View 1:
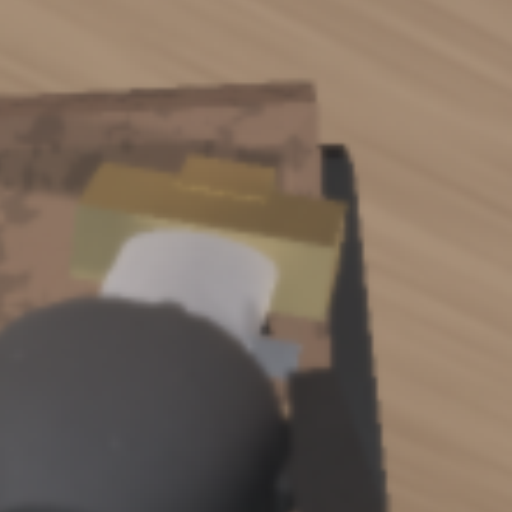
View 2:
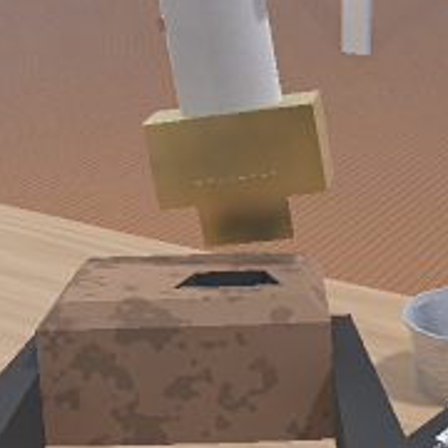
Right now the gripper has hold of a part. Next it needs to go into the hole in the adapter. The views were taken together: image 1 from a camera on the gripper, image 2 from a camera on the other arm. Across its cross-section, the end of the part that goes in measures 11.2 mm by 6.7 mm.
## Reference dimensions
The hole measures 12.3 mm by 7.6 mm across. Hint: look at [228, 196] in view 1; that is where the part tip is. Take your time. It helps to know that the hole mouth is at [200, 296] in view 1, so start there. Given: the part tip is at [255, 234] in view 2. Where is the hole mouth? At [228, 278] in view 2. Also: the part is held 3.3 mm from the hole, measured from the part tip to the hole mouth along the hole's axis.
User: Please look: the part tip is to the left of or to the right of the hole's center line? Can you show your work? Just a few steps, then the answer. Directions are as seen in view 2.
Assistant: Tip at [255, 234], hole at [228, 278]
Gap along the axis ≈ 3.3 mm
Pushed straight in, it lands at [256, 259]
Its miss has a component of 28.1 px to the right
Scale that way ≈ 8.38 px/mm
Offset = 28.1 / 8.38 = 3.4 mm
Answer: right
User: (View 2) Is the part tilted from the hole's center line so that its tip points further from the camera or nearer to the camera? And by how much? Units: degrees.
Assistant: further, 7°
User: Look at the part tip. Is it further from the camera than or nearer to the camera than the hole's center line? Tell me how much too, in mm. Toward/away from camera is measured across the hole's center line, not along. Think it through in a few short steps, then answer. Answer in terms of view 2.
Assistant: View 2: tip at [255, 234], hole at [228, 278]
View 1: tip at [228, 196], hole at [200, 296]
Let g be the gap along the axis, d the offset away from view 2's camera, and s the offset to the right in view 2
s ≈ 3.4 mm
In view 2 it looks 5.3 mm out along the axis: 0.97 g + 0.23 d = 5.3
In view 1 it looks -8.7 mm out along the axis: 0.24 g - 0.96 d - 0.17 s = -8.7
Solving: g = 3.3 mm, d = 9.3 mm
Answer: further, 9.3 mm
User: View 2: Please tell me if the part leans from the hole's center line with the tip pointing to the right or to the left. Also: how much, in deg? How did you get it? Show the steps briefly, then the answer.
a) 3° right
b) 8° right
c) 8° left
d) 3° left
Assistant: Tip at [255, 234]
20 mm back along its center line: [225, 76]
If it were straight, that would be at [249, 70]
The difference has a component of 23.9 px to the left
At about 8.38 px/mm, that's 23.9 / 8.38 = 2.9 mm
Its back end leans asin(2.9 / 20) = 8° that way, so its tip points to the right
Answer: b
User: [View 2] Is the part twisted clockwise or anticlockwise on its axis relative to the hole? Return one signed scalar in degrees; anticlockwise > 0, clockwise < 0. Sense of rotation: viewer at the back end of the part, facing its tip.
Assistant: -11
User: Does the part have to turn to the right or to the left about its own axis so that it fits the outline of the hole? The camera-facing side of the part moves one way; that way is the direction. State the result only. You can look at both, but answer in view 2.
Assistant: right
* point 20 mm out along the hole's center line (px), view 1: [195, 355]
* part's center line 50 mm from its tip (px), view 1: [122, 445]
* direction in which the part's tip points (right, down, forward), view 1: [0.07, -0.28, 0.96]
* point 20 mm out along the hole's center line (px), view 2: [221, 105]
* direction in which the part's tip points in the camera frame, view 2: [0.15, 0.95, 0.29]
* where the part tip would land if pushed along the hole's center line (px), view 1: [228, 189]
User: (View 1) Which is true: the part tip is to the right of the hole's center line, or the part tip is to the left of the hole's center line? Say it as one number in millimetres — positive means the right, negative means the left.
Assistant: 2.6
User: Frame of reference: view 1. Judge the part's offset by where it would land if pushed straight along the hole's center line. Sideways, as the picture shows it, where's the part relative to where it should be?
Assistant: Too far right
